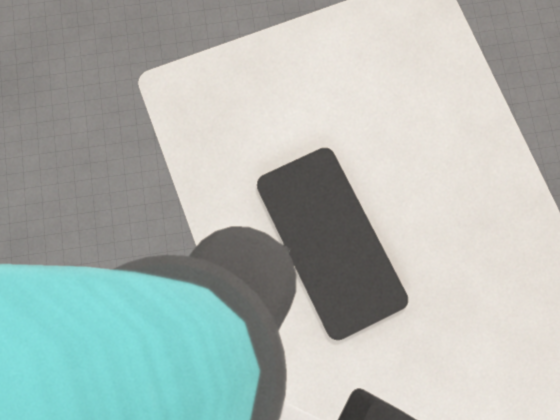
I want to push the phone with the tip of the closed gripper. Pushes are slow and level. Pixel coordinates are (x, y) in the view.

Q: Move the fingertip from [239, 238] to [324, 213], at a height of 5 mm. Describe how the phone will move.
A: It slides, and turns clockwise by about 30° (seen from above).

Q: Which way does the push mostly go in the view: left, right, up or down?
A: right
